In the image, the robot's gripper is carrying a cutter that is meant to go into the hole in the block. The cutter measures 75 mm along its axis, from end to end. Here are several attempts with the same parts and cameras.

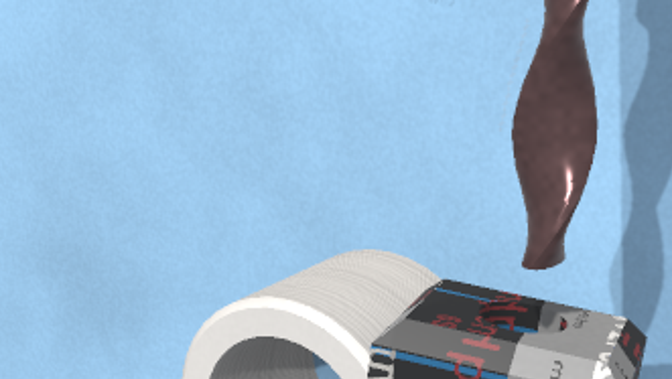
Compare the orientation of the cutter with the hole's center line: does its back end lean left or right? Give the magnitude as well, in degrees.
5 degrees left
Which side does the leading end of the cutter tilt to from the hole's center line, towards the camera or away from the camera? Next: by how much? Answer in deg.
0 degrees
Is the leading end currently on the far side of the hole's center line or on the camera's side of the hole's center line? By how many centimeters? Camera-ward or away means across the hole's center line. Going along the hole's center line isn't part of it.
0.29 cm to the far side
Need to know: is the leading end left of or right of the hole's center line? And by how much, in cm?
0.10 cm right
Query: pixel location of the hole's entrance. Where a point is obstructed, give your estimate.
(522, 317)
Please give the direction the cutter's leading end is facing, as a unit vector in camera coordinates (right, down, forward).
[-0.06, 0.90, 0.44]
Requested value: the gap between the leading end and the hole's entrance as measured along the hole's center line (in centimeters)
0.47

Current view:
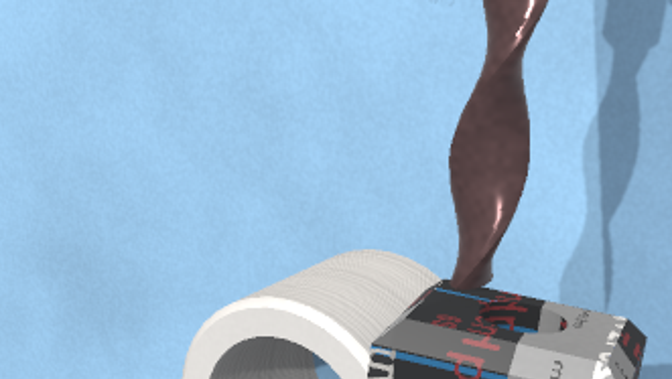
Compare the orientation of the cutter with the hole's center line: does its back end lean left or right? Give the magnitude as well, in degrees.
0 degrees
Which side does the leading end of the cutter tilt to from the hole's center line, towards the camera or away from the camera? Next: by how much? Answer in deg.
1 degree away
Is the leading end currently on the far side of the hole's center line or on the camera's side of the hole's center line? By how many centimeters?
0.82 cm to the far side
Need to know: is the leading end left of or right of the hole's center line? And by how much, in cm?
0.52 cm left
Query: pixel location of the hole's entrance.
(522, 317)
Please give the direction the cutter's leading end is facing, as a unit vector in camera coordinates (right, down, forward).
[-0.15, 0.88, 0.45]
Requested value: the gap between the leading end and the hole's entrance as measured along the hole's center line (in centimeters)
0.02

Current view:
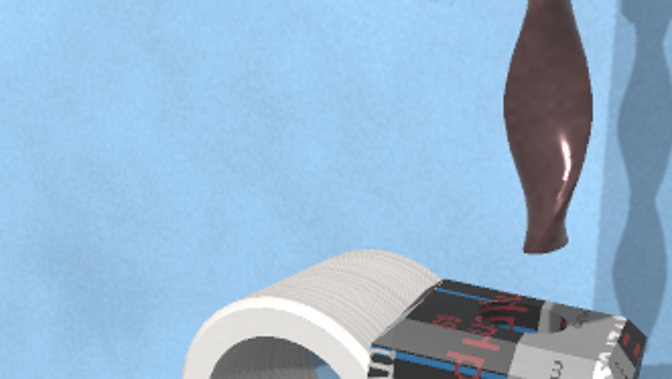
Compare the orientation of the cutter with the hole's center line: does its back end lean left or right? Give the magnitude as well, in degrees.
9 degrees left
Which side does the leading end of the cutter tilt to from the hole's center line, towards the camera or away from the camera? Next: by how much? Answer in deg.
2 degrees towards
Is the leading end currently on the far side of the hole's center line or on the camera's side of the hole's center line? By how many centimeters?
0.18 cm to the camera's side
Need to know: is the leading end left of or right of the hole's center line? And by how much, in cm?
0.09 cm right
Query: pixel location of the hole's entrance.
(522, 317)
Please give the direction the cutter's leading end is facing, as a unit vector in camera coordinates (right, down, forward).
[0.00, 0.91, 0.41]
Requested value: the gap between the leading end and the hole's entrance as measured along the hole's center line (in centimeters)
0.73
